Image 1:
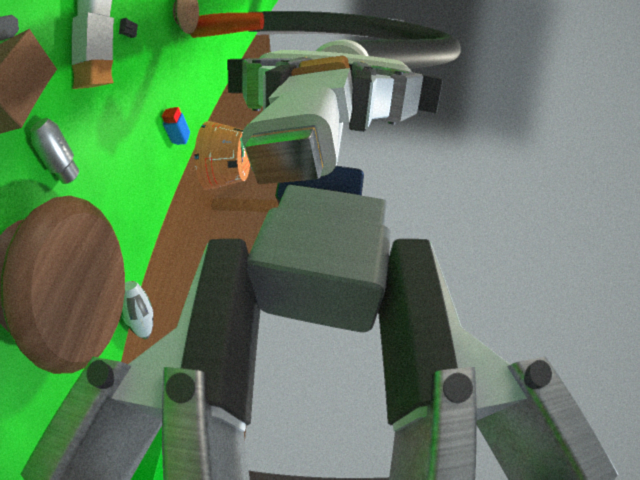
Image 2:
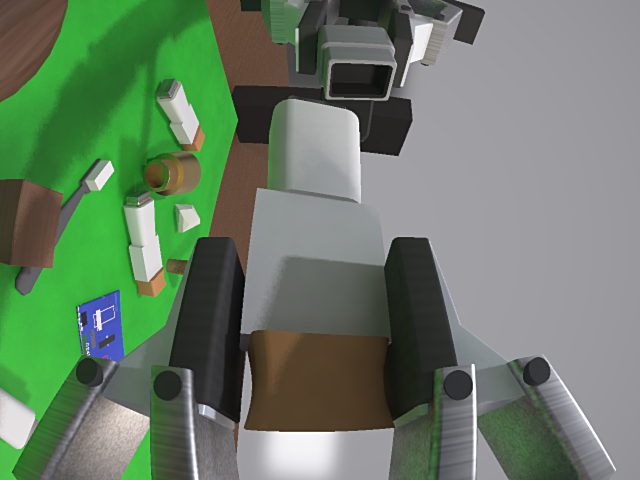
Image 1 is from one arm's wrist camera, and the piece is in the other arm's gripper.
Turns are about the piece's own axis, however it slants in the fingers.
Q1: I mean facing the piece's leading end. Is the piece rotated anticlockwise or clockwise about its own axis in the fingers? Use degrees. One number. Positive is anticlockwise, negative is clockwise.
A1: 13
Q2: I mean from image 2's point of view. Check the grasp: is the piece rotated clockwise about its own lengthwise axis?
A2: yes
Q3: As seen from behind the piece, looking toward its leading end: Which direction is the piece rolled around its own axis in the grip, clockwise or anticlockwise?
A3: clockwise
